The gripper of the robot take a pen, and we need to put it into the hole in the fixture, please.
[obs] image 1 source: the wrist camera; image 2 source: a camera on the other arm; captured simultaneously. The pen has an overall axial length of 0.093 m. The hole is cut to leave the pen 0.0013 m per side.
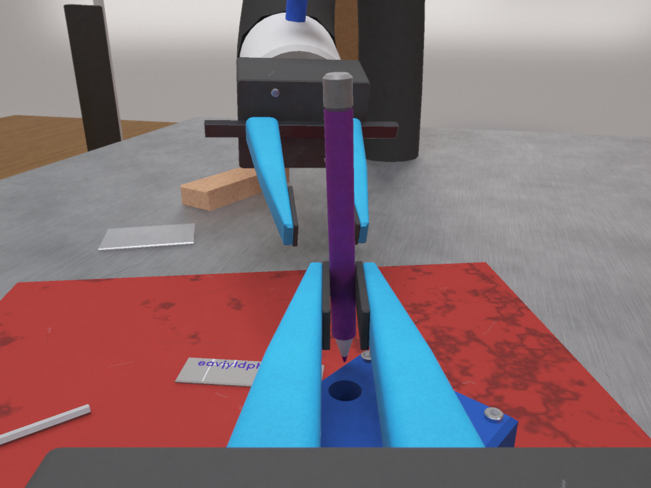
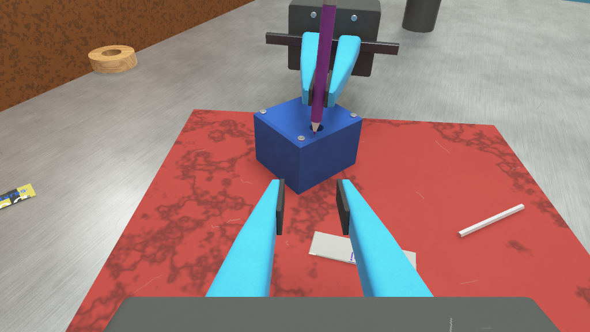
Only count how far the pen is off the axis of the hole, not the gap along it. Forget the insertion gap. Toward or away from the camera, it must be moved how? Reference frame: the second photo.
Away from the camera
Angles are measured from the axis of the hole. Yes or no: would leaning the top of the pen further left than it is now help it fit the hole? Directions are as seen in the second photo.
yes
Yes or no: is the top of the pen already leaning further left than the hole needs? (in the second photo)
no
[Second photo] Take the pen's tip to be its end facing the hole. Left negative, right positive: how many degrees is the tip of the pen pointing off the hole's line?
-2°
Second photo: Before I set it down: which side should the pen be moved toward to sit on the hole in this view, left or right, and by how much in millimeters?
Right, 1.2 millimeters
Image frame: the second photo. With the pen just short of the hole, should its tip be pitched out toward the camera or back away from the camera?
Back away from the camera
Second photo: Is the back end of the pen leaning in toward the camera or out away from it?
away
